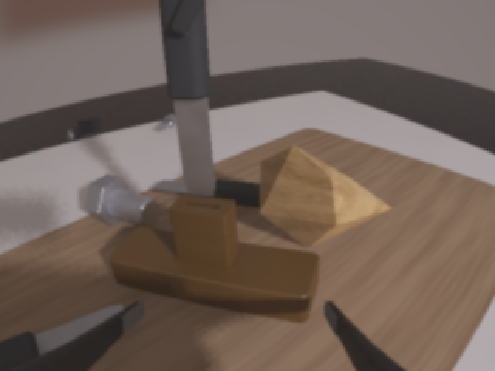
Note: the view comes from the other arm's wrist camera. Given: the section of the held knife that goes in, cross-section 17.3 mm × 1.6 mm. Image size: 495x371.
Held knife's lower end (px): (200, 195)
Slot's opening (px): (201, 204)
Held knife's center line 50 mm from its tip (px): (190, 101)
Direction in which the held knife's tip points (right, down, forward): [0.04, 0.88, 0.48]
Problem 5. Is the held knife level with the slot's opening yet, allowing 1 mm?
No
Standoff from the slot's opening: 3.5 mm
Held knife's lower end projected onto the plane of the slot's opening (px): (201, 200)
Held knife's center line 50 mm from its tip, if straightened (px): (190, 101)
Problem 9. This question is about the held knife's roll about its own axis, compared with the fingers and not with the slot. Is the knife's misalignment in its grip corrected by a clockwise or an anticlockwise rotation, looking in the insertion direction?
Anticlockwise
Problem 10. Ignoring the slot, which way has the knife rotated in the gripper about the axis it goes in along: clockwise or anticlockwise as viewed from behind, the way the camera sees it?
clockwise
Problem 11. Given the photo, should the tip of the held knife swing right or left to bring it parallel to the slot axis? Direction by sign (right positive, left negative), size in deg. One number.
0
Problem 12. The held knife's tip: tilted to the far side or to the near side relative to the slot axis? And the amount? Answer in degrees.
0°
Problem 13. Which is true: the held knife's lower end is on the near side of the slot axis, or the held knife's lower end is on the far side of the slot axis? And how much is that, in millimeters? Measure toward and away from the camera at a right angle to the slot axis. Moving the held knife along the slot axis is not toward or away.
Far side, 4.2 mm
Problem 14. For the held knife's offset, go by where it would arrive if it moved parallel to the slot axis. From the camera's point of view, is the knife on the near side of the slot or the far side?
The far side.
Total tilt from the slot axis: 0°
